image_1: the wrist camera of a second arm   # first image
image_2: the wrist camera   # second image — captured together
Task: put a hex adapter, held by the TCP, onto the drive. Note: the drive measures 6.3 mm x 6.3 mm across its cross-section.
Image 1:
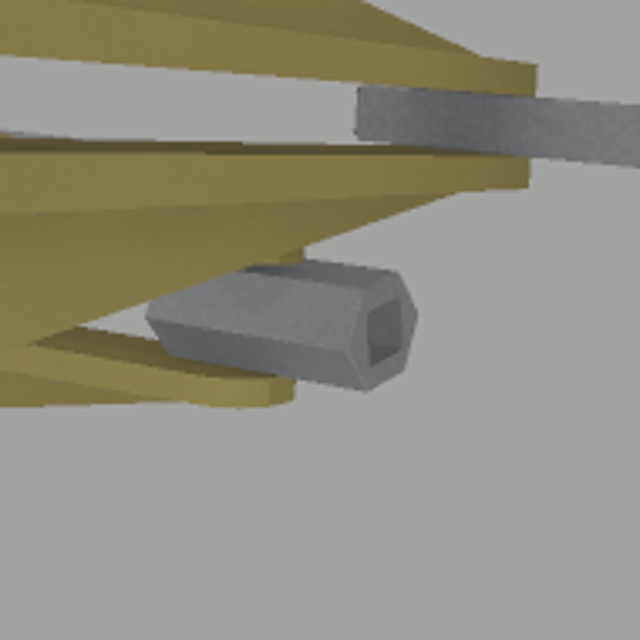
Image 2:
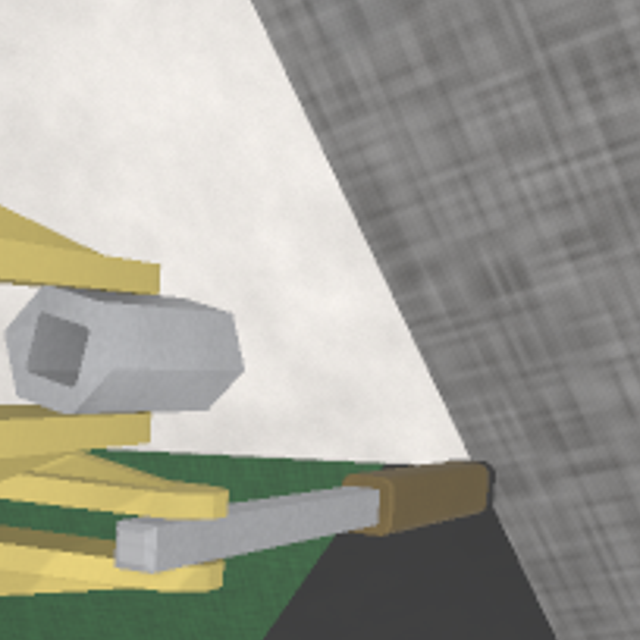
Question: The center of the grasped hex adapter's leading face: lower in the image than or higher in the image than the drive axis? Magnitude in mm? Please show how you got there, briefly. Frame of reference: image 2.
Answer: Leading end at (196, 354), drive at (130, 547)
Gap along the axis ≈ 1.4 mm
Pushed straight on, it lands at (202, 354)
Its miss has a component of 187.2 px up in the image
Scale that way ≈ 7.77 px/mm
Offset = 187.2 / 7.77 = 24.1 mm
Answer: higher, 24.1 mm
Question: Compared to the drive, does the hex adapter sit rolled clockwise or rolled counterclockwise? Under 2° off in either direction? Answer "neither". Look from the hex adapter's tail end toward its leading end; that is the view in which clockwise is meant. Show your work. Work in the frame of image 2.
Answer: Across its leading end, its midline runs from (184, 402) to (209, 305)
Matched to the drive, that would run from (193, 404) to (200, 304)
So it's rolled about 12° clockwise
Answer: clockwise
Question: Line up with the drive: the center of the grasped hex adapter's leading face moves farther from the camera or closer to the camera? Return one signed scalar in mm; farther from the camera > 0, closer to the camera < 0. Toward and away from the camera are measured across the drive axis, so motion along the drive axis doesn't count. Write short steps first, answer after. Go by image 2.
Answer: Image 2: leading end at (196, 354), drive at (130, 547)
Image 1: leading end at (385, 331), drive at (366, 111)
Let g be the gap along the axis, d the offset away from image 2's camera, and s the offset downward in image 2
s ≈ -24.1 mm
In image 2 it looks -12.1 mm out along the axis: 0.57 g + 0.82 d + 0.09 s = -12.1
In image 1 it looks -4.2 mm out along the axis: 0.83 g + 0.56 d - 0.08 s = -4.2
Solving: g = 1.5 mm, d = -13.1 mm
Answer: 13.1
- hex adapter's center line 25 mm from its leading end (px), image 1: (217, 304)
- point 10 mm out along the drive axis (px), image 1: (292, 105)
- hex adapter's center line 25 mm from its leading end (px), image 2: (83, 350)
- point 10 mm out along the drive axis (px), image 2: (85, 556)
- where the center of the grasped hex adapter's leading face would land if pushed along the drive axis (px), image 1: (395, 333)
